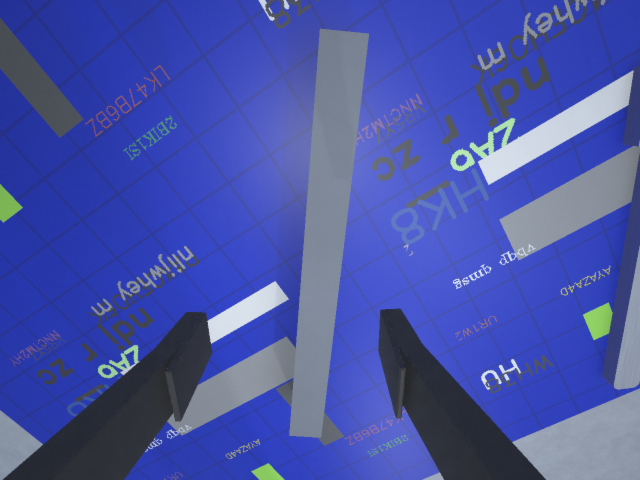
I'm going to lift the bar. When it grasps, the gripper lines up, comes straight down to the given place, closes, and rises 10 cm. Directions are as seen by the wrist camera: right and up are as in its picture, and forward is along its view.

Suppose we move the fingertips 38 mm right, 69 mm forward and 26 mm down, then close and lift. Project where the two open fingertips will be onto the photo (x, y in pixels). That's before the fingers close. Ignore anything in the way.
(316, 344) and (423, 342)

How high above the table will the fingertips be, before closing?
17 mm

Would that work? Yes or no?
No

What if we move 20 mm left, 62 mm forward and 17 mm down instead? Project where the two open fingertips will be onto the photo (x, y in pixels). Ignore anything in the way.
(210, 331) and (321, 329)

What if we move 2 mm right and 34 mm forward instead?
(238, 312) and (370, 310)
